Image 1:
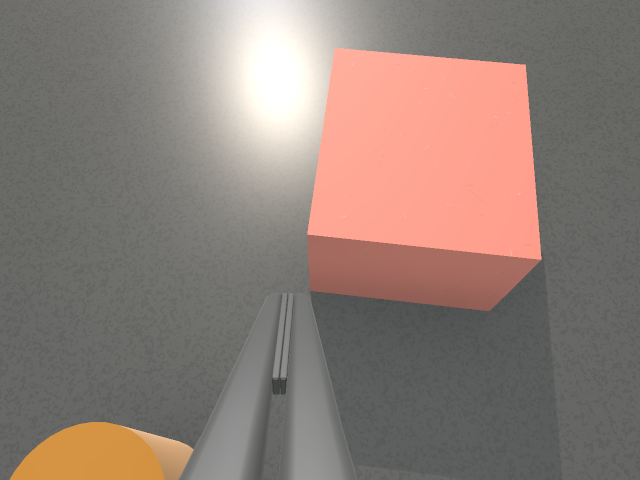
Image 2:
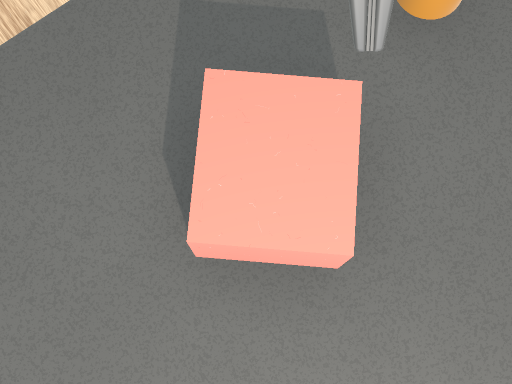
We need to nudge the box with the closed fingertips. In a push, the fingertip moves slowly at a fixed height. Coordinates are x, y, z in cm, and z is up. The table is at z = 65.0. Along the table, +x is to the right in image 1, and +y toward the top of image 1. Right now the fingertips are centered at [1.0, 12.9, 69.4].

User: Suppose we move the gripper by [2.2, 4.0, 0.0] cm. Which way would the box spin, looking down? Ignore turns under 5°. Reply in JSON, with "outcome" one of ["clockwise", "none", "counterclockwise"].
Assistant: {"outcome": "clockwise"}

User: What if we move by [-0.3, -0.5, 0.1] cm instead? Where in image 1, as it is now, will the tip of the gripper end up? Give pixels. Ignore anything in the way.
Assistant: [277, 314]

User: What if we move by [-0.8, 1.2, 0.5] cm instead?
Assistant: [263, 260]

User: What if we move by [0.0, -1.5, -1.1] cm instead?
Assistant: [289, 356]
